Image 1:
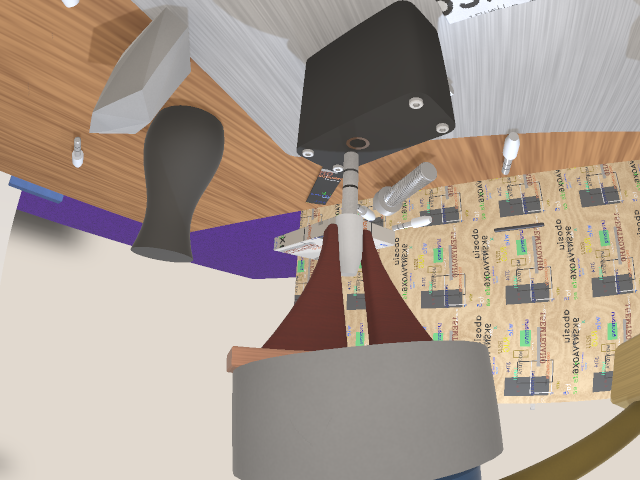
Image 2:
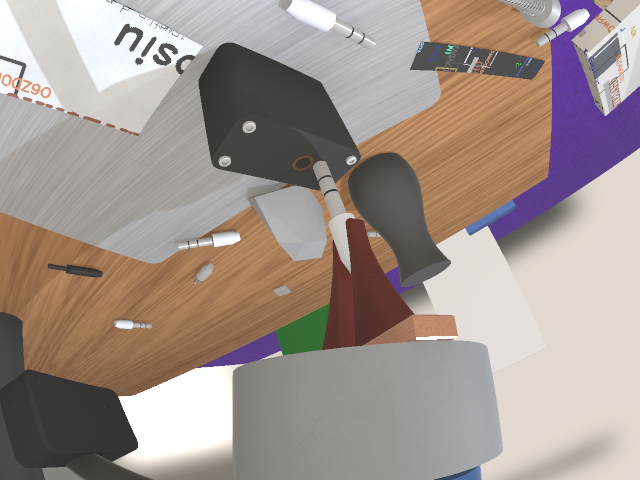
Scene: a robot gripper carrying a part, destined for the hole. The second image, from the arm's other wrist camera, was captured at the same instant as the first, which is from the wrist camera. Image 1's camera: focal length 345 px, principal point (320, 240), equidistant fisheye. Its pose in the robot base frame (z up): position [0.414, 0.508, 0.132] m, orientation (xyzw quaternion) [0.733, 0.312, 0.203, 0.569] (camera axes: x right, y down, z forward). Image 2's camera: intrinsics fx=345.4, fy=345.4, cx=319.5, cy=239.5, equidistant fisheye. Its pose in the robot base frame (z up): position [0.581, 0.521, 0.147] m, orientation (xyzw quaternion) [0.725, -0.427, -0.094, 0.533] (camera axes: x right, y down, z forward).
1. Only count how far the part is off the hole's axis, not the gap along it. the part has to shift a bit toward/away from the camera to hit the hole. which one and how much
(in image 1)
toward, 6.6 mm
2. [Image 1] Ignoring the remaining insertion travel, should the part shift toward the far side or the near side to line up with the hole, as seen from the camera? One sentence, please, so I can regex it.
It should shift toward the near side.
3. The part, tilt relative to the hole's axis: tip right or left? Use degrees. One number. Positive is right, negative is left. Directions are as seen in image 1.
0
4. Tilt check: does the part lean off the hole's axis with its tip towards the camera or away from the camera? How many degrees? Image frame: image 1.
1° away
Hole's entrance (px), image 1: (357, 143)
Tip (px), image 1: (351, 153)
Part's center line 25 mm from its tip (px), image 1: (349, 206)
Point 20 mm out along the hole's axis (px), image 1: (357, 186)
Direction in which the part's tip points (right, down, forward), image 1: [0.06, -0.95, 0.29]
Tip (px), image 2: (319, 164)
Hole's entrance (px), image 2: (303, 163)
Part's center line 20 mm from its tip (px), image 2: (333, 200)
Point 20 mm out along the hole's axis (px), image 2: (317, 199)
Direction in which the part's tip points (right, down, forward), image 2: [-0.30, -0.86, 0.41]
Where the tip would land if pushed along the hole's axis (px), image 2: (318, 161)
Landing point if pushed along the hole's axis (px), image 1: (351, 151)
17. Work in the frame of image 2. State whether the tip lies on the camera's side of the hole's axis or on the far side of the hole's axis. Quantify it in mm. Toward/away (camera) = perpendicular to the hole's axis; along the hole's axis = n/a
3.2 mm to the far side
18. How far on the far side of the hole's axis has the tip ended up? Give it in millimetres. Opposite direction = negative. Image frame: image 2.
3.2
